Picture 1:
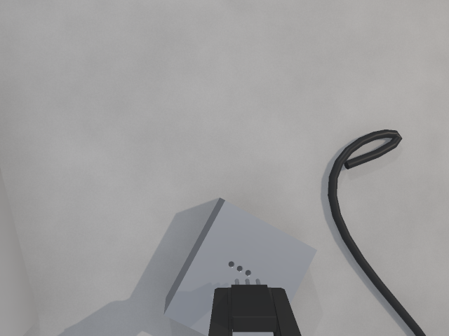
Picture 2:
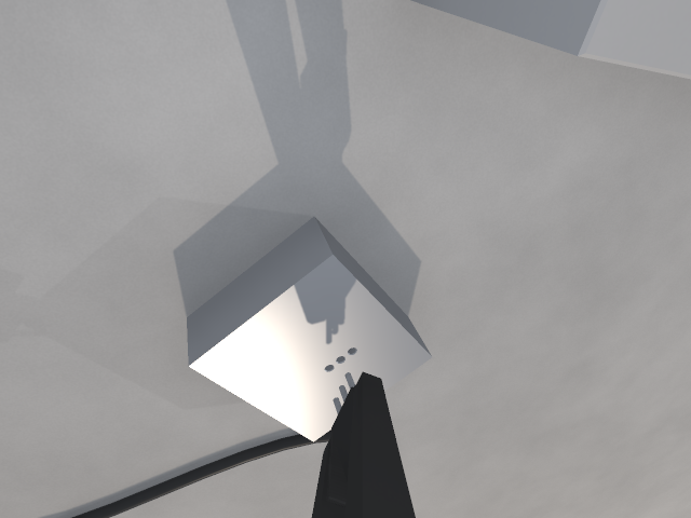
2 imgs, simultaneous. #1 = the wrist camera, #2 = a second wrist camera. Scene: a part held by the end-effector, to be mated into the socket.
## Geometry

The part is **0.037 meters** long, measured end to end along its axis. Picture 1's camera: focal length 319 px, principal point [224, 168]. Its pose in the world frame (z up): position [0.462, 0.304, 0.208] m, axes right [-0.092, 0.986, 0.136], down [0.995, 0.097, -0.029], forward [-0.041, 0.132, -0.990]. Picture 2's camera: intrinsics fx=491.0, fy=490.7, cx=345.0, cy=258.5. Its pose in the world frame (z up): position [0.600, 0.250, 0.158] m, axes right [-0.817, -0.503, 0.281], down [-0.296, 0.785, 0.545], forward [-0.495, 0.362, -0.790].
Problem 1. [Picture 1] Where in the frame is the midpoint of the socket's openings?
[239, 268]
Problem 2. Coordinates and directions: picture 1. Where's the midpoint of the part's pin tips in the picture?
[247, 280]
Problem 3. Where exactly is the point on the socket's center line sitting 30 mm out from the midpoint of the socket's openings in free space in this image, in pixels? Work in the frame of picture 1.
[252, 288]
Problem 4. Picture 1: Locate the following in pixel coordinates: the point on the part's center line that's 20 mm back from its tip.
[250, 301]
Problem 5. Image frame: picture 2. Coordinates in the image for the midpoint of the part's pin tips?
[341, 387]
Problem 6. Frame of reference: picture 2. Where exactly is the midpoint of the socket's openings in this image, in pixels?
[340, 359]
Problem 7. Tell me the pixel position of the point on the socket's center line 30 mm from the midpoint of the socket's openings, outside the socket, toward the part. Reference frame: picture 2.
[368, 431]
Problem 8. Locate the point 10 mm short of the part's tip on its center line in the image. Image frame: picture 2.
[349, 408]
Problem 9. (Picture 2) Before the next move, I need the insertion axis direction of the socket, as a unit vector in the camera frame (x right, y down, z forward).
[-0.28, -0.54, 0.79]
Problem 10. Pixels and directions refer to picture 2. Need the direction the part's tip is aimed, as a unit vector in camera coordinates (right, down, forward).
[-0.24, -0.40, 0.88]
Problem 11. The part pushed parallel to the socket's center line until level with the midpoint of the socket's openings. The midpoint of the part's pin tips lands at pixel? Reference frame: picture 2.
[332, 362]
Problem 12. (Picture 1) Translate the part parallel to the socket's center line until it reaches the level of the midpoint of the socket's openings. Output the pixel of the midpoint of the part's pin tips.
[242, 273]
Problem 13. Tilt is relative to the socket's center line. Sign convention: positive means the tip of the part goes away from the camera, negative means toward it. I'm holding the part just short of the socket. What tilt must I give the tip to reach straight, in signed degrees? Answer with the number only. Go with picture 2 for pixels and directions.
-10
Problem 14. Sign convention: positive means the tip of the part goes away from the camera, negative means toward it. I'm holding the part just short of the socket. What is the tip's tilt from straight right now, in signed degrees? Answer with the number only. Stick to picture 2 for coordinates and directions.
10
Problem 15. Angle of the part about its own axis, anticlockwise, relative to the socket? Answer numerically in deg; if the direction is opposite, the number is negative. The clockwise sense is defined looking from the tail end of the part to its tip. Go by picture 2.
29
